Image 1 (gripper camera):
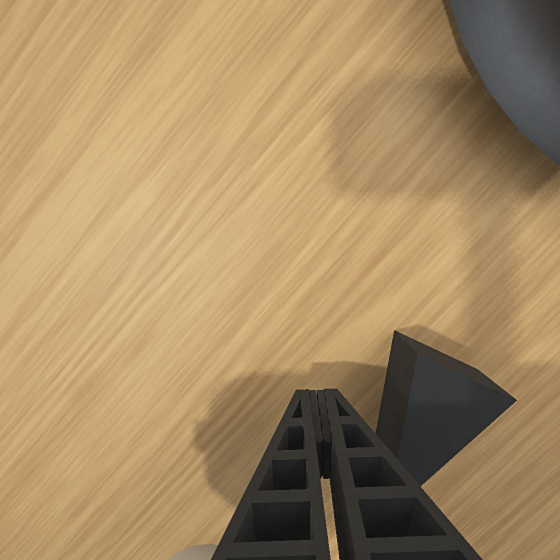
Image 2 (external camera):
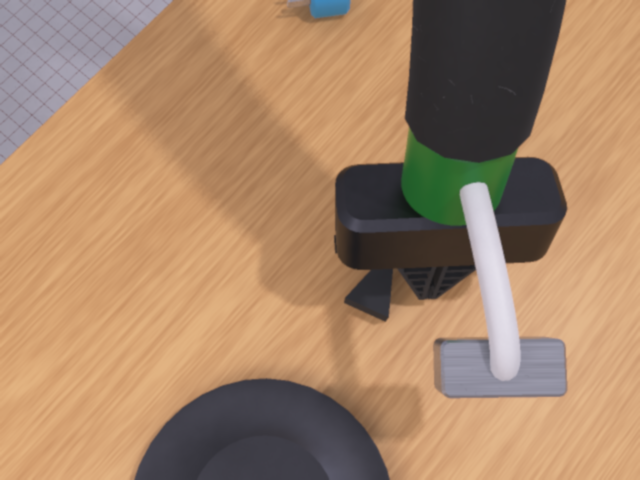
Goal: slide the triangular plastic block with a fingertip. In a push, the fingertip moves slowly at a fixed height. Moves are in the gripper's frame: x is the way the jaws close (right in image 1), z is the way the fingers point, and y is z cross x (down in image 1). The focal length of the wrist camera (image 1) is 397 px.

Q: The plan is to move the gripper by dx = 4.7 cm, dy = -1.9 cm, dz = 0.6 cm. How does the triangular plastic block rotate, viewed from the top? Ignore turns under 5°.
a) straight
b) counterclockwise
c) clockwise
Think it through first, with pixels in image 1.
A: The push goes from (316, 408) to (468, 342).
In image 1, it goes mostly right.
The center of mass is at (425, 406). Projected to the push's height, it's at (429, 413).
The push's line passes above the center of mass.
Pushing right, above the center of mass, turns it clockwise.
Answer: c

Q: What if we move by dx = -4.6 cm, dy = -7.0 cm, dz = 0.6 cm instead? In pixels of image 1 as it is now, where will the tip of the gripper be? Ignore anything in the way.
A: (128, 188)

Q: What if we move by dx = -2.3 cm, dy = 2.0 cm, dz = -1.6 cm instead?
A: (244, 497)
